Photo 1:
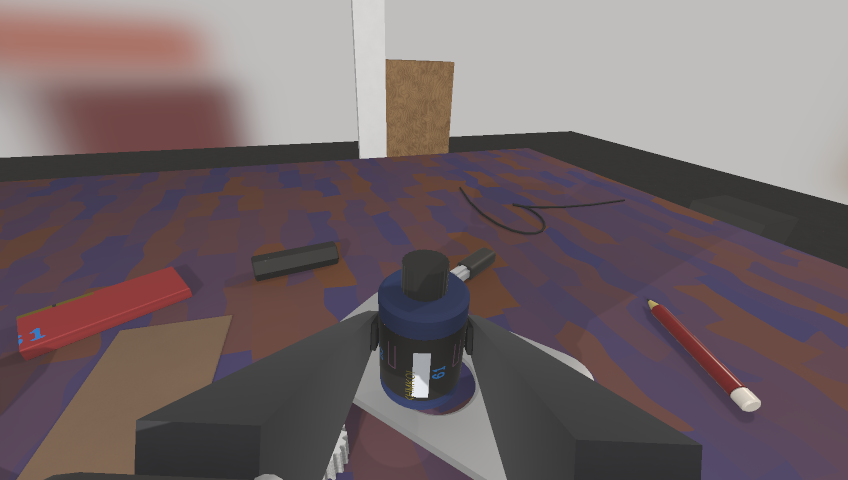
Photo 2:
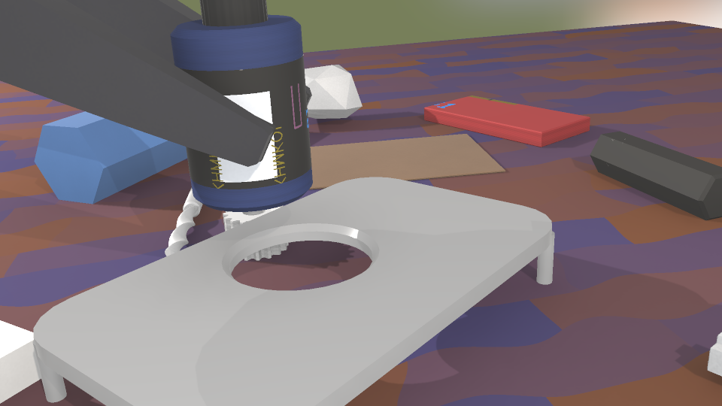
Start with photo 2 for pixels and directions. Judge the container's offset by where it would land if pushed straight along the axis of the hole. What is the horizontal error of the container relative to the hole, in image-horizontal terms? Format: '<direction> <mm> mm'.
left 12.2 mm
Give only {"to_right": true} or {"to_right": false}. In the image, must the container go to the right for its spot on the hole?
{"to_right": true}
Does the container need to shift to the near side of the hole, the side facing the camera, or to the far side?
near
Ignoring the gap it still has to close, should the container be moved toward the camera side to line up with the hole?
Yes
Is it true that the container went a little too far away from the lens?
Yes
